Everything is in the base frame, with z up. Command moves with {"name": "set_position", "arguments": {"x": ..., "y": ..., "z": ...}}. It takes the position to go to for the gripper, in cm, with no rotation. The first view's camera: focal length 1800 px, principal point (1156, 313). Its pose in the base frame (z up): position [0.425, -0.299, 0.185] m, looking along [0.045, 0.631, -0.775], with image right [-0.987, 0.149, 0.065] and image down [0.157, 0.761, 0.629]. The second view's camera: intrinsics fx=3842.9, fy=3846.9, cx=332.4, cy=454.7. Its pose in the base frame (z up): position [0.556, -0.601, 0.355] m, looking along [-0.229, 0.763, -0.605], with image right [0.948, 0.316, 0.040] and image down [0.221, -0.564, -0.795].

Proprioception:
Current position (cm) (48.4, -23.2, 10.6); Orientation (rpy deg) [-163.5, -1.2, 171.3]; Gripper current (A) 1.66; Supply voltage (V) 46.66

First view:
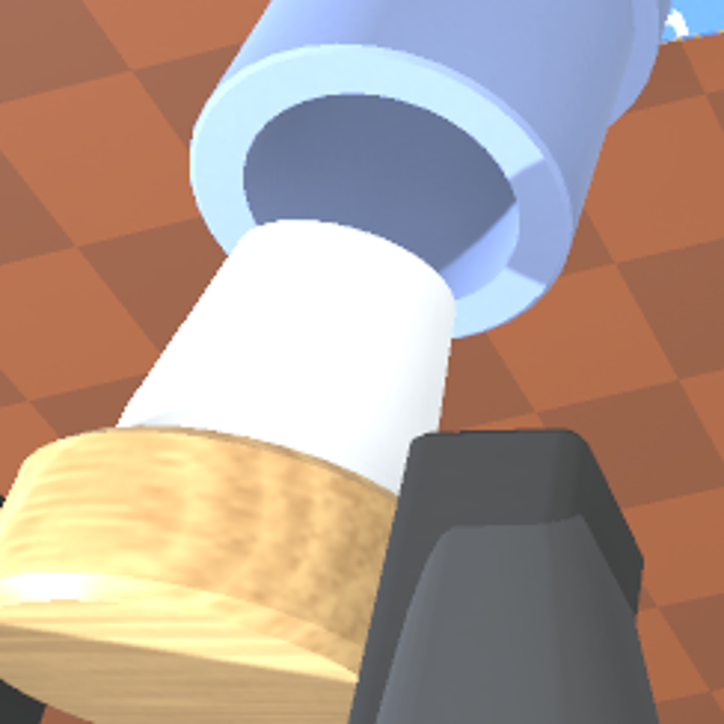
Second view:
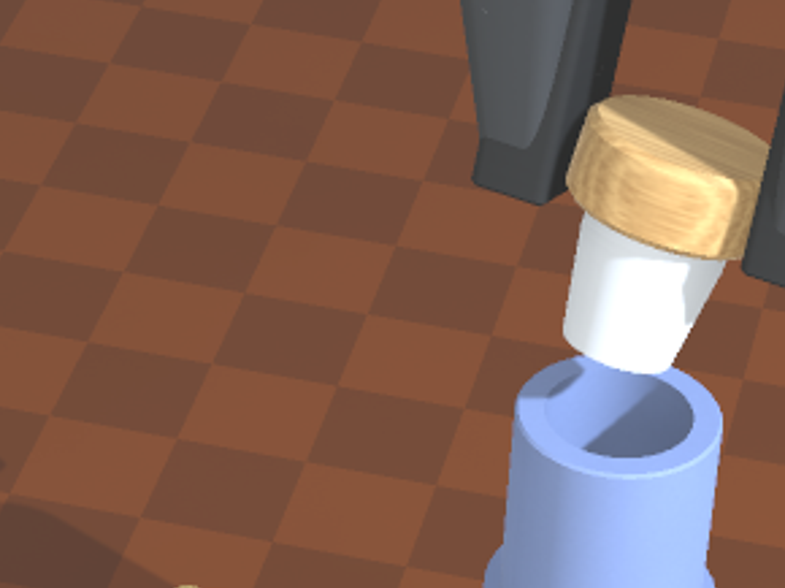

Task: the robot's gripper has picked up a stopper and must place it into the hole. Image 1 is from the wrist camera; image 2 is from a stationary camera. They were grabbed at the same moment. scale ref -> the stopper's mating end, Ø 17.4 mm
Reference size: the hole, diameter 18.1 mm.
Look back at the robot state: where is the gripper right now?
(48.4, -23.2, 10.6)
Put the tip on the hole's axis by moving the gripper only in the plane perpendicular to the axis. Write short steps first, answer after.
Now at (48.4, -23.2, 10.6)
Move by (0.1, 0.1, 0.0)
x: 48.4 + 0.1 = 48.5
y: -23.2 + 0.1 = -23.1
z: 10.6 + 0.0 = 10.6
Final answer: {"name": "set_position", "arguments": {"x": 48.5, "y": -23.1, "z": 10.6}}
